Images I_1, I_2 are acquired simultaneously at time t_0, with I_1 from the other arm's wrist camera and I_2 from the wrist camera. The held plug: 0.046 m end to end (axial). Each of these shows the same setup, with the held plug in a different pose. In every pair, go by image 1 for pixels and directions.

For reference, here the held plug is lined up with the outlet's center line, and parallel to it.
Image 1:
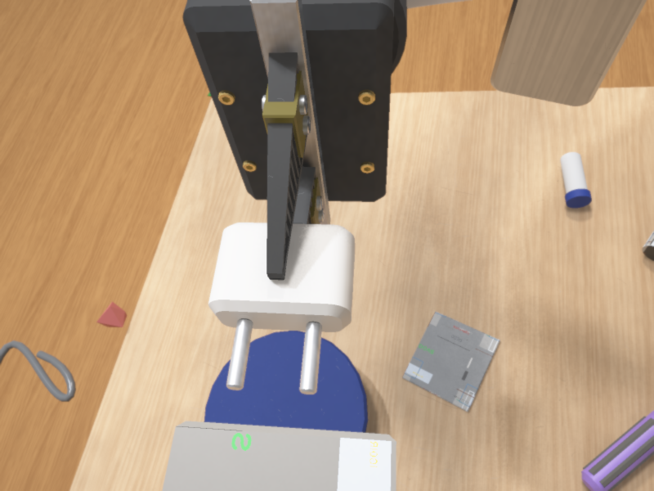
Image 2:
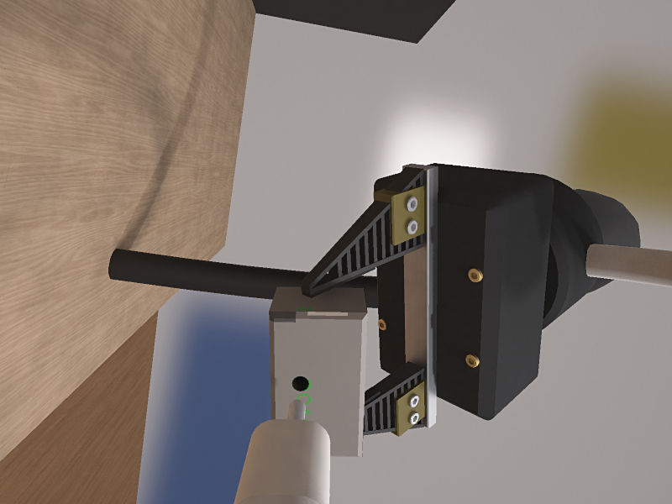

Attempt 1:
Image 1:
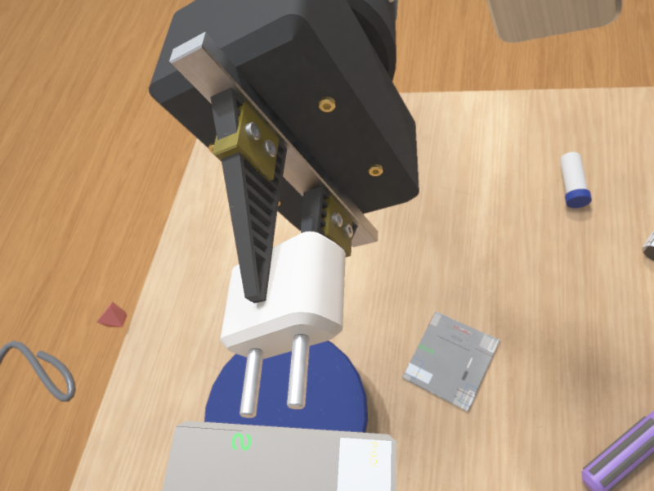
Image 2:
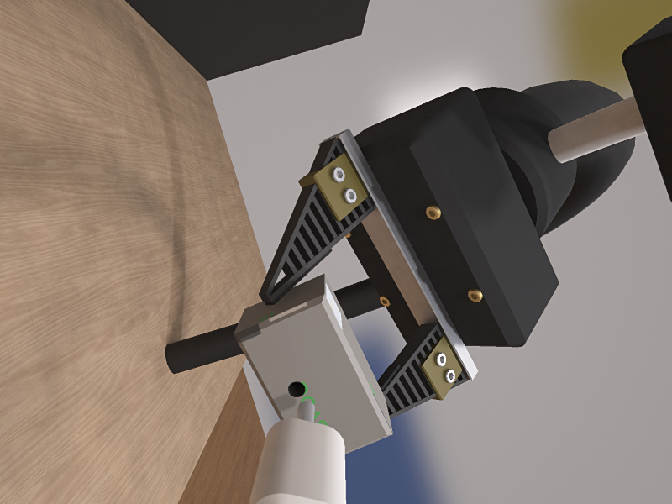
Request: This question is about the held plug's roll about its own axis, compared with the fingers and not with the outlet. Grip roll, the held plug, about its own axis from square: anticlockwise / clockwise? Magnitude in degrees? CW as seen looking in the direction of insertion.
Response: clockwise, 14.0°
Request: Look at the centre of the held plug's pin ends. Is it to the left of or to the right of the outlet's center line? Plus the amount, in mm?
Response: right, 1 mm
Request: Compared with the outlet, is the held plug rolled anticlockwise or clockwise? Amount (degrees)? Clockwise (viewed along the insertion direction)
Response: clockwise, 39.6°
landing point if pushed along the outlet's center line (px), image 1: [267, 439]
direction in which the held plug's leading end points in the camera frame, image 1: [-0.05, 0.86, -0.51]

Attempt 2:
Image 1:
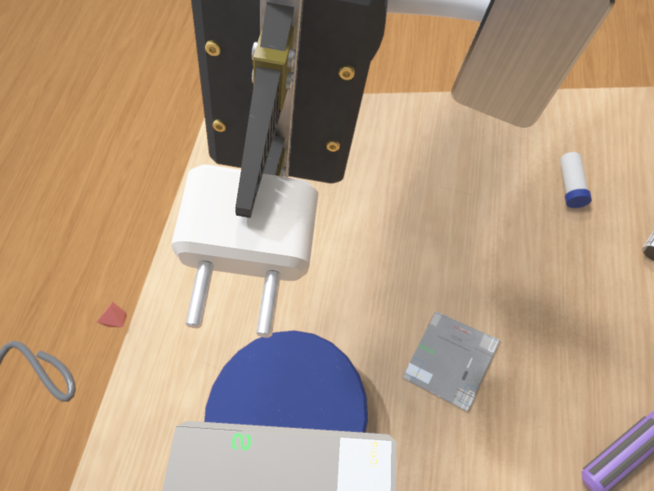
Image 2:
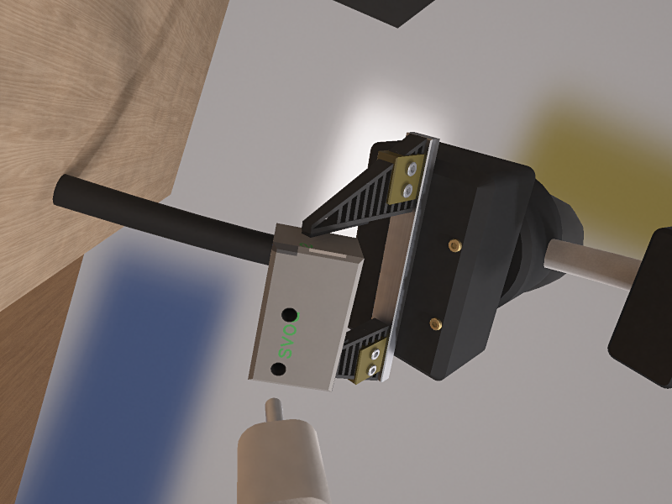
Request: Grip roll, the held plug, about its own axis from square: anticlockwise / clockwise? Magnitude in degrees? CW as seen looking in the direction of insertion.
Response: anticlockwise, 1.4°
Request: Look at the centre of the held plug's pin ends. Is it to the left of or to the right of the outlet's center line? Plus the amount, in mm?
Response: left, 13 mm
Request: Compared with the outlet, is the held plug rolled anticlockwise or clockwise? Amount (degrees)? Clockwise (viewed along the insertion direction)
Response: anticlockwise, 12.4°
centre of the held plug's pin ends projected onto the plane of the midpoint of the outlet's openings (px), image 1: [210, 432]
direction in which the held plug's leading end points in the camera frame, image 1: [-0.10, 0.92, -0.38]

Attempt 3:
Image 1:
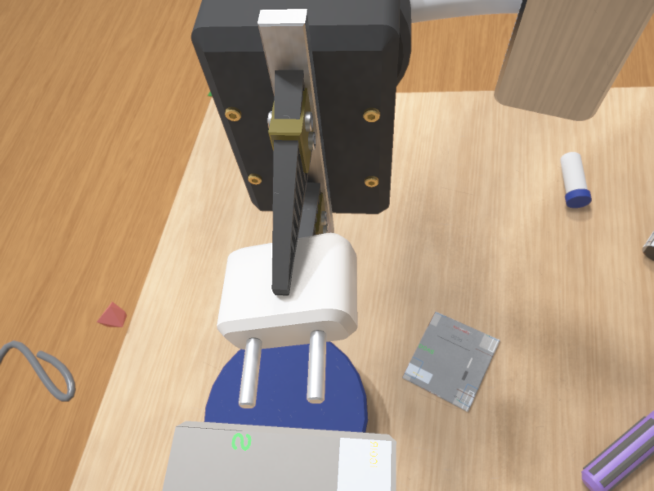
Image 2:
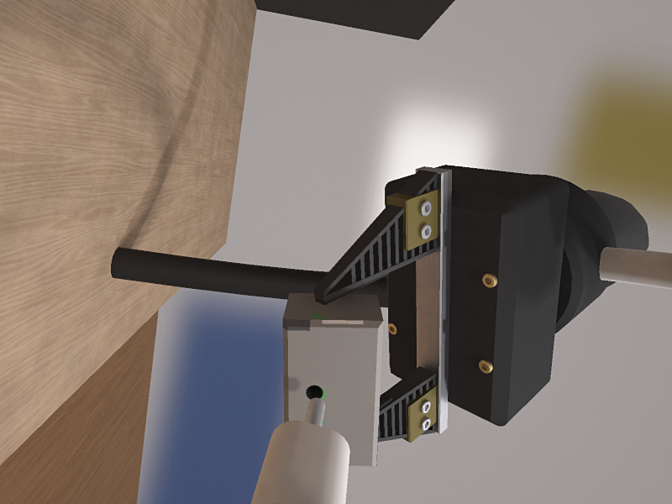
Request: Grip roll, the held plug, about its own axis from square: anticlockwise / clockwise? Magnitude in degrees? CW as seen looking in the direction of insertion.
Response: clockwise, 14.8°
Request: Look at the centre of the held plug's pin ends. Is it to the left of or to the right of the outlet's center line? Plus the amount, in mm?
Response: right, 3 mm
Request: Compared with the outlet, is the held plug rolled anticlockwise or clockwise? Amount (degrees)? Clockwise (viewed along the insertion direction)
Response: clockwise, 14.9°
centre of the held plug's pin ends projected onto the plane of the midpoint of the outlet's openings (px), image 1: [276, 438]
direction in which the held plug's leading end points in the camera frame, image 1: [-0.03, 0.83, -0.55]

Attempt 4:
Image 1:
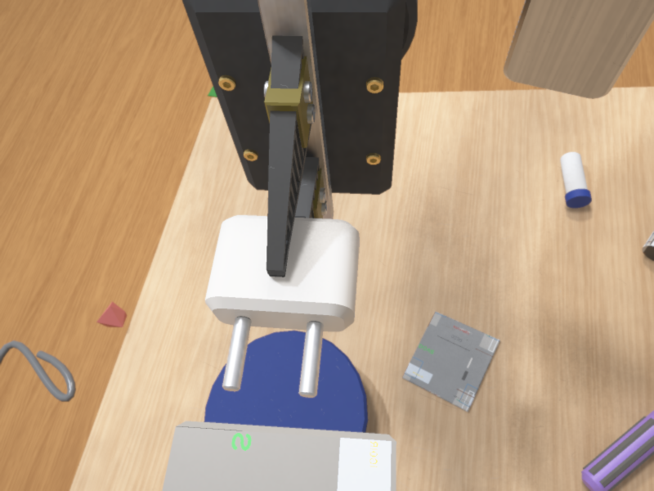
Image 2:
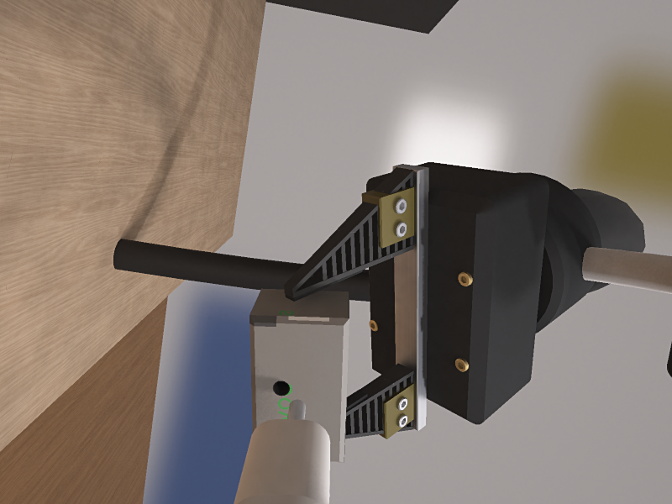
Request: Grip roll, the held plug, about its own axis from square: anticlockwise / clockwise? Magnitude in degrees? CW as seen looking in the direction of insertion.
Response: 0.0°
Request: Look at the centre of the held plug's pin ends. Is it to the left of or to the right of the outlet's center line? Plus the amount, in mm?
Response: 0 mm
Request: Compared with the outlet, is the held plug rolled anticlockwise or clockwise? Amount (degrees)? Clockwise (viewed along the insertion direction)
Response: anticlockwise, 0.5°
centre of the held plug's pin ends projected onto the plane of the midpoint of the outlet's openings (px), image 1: [263, 433]
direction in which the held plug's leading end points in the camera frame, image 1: [-0.09, 0.88, -0.46]

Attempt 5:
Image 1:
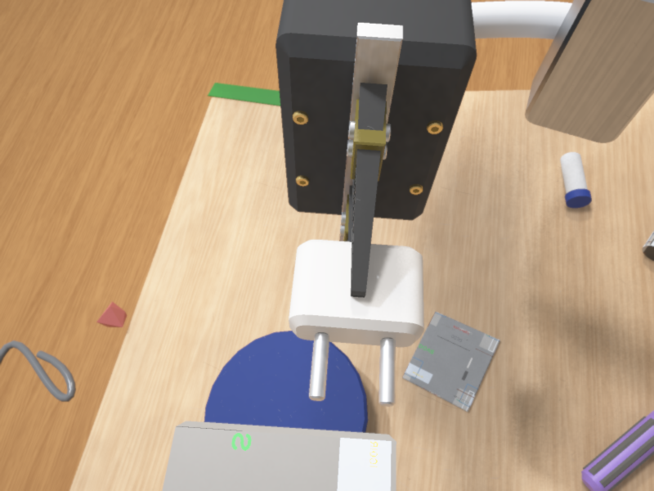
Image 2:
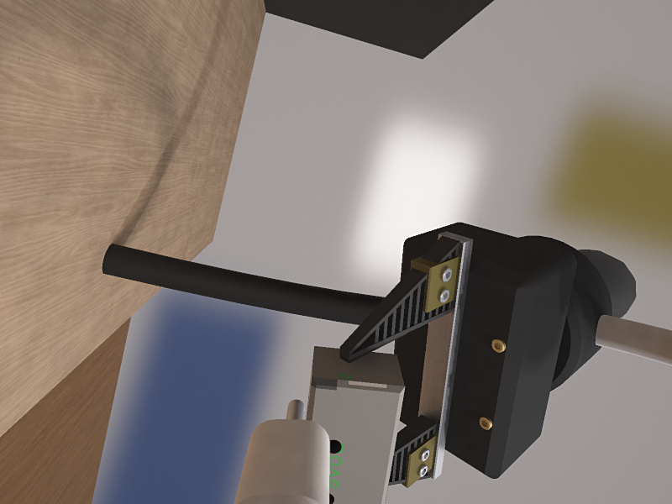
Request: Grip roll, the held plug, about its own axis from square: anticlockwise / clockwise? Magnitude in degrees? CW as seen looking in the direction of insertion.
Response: 0.0°
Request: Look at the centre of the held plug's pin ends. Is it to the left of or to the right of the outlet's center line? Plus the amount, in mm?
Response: right, 21 mm
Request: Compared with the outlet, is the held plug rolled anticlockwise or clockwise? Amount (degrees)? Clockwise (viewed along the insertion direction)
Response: anticlockwise, 5.6°
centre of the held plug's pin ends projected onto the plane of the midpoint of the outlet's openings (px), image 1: [349, 448]
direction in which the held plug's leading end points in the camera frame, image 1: [-0.07, 0.87, -0.48]
